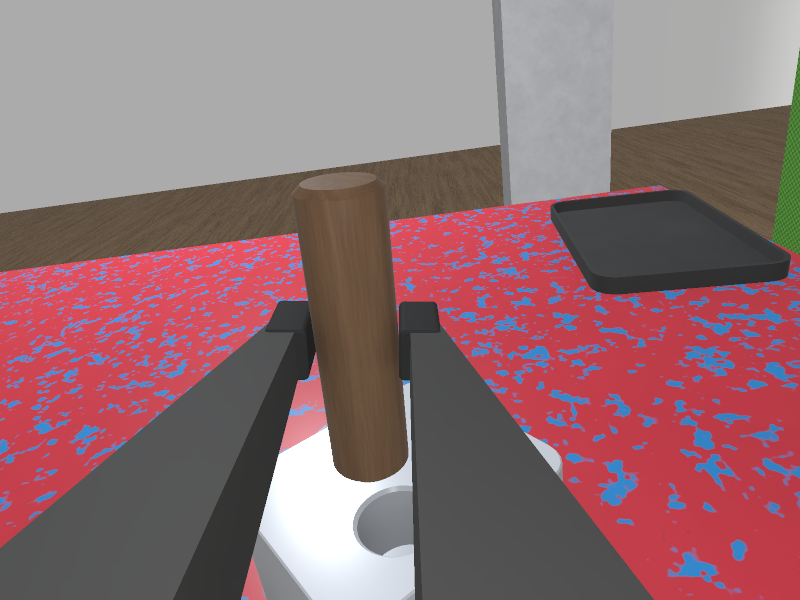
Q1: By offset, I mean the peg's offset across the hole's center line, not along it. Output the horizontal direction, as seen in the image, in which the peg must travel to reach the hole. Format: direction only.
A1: right

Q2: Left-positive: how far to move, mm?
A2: -3.7 mm

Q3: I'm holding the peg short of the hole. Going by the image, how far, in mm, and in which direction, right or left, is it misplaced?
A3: 3.7 mm, left

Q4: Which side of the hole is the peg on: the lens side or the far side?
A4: the far side

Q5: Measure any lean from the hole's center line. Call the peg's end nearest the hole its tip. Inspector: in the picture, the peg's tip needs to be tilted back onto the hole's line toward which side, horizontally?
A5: Right

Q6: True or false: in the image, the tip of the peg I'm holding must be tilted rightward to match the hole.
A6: True

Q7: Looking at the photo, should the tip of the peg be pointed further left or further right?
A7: It should be pointed further right.
